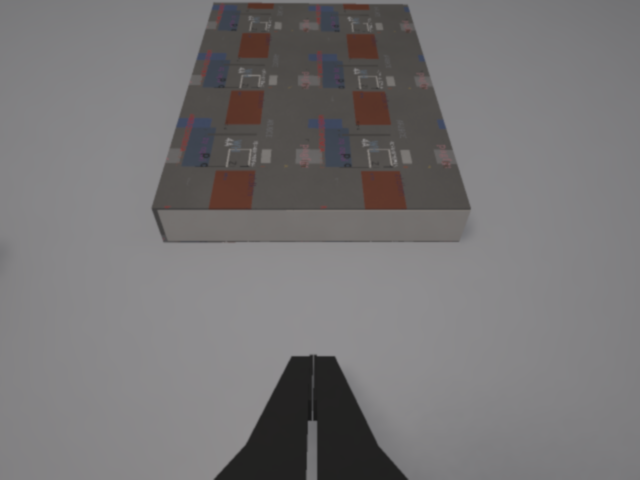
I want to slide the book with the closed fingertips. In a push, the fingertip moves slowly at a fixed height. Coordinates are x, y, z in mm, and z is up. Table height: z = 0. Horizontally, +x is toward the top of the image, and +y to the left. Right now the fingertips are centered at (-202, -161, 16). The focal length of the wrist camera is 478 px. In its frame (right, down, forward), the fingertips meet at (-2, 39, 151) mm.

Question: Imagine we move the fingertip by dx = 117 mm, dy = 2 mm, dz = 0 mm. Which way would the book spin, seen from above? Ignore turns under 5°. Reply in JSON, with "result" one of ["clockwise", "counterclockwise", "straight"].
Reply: {"result": "straight"}
